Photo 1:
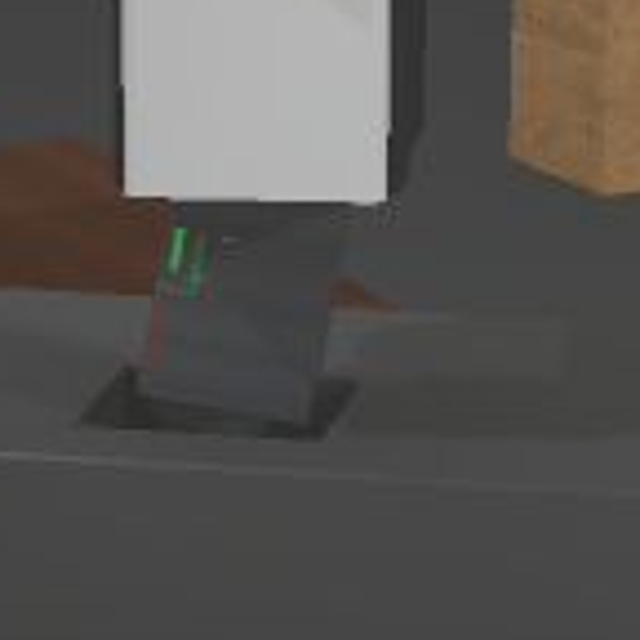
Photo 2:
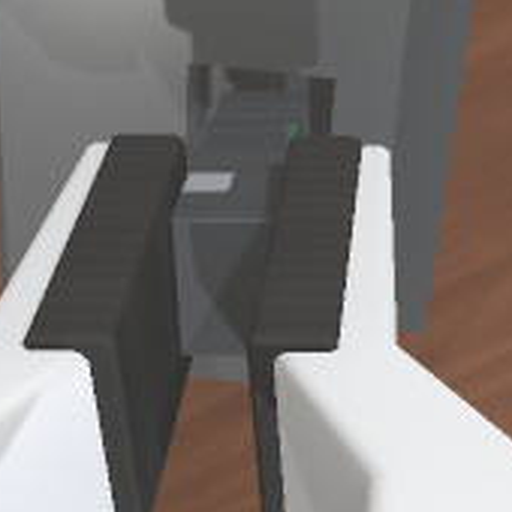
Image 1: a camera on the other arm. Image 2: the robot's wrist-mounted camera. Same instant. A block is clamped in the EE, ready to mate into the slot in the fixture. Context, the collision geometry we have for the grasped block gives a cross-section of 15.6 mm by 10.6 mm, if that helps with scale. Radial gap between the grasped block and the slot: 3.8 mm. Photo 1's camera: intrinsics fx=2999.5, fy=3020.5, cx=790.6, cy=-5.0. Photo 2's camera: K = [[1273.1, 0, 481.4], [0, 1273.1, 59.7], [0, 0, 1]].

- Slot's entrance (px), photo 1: (219, 402)
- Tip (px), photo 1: (228, 392)
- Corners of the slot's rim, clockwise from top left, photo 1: (125, 365), (362, 379), (320, 441), (69, 426)
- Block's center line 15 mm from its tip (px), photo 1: (256, 240)
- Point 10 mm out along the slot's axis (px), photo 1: (220, 299)
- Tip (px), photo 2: (268, 148)
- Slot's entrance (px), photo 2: (257, 148)
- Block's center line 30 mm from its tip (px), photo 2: (235, 262)
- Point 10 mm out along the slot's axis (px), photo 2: (246, 193)
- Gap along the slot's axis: 1.5 mm
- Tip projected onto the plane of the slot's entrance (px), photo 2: (270, 142)
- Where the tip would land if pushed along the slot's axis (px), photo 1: (228, 408)
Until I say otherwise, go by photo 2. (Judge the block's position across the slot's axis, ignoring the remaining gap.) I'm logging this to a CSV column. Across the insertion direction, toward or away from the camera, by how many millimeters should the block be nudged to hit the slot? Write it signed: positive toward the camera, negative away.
-1.4
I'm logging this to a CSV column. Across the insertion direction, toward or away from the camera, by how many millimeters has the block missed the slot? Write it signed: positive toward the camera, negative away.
1.4
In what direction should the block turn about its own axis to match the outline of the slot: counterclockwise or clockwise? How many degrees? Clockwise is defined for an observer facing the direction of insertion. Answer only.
Clockwise, 6 degrees
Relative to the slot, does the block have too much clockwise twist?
No.
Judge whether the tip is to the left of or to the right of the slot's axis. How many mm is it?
Right, 1.4 mm
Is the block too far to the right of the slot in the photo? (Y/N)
Y
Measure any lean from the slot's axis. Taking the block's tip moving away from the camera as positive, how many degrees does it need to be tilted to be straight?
-10°
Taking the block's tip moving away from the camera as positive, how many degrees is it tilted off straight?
10°
